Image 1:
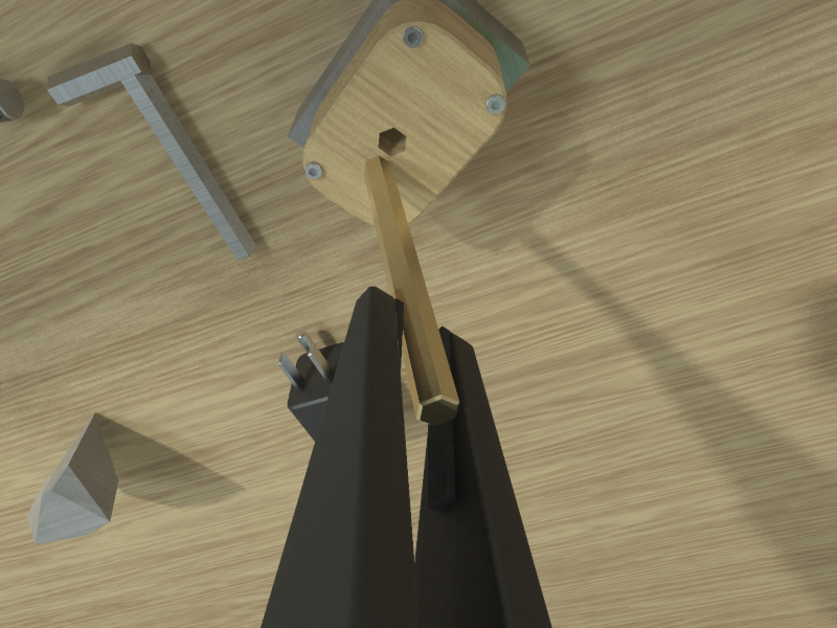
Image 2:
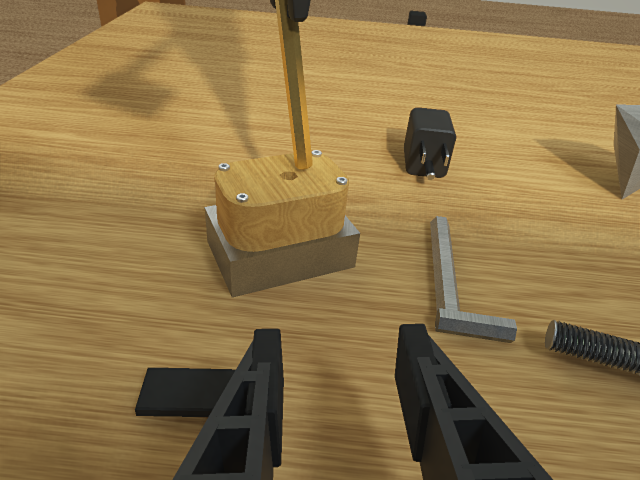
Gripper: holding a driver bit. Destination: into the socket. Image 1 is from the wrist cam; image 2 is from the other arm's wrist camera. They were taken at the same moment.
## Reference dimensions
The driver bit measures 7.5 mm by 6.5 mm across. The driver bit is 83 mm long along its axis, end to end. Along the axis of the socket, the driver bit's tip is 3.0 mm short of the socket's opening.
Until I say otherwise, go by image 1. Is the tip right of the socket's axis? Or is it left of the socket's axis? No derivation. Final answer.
left
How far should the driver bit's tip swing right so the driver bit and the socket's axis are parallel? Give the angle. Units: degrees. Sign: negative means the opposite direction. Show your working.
Tip at (377, 168)
50 mm back along its center line: (406, 287)
If it were straight, that would be at (361, 288)
The difference has a component of 45.3 px right
At about 5.11 px/mm, that's 45.3 / 5.11 = 8.9 mm
Its tail end leans asin(8.9 / 50) = 10° that way, so its tip points left
=> 10
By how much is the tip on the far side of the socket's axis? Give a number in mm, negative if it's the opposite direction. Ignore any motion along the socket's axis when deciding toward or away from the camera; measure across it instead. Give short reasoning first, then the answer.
Image 1: tip at (377, 168), socket at (392, 142)
Image 2: tip at (304, 166), socket at (288, 175)
Let g be the gap along the axis, d the offset away from image 1's camera, and s the offset to the right in image 1
s ≈ -3.1 mm
In image 1 it looks 6.8 mm out along the axis: 0.43 g + 0.9 d + 0.02 s = 6.8
In image 2 it looks 4.1 mm out along the axis: 0.87 g + 0.39 d + 0.3 s = 4.1
Solving: g = 3.0 mm, d = 6.2 mm
=> 6.2
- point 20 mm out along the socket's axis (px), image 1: (388, 180)
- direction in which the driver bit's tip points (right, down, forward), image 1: [-0.17, -0.64, 0.75]
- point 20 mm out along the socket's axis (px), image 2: (290, 131)
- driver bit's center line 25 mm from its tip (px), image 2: (297, 107)
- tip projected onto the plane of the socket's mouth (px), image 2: (303, 172)
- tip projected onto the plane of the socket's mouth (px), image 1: (377, 162)
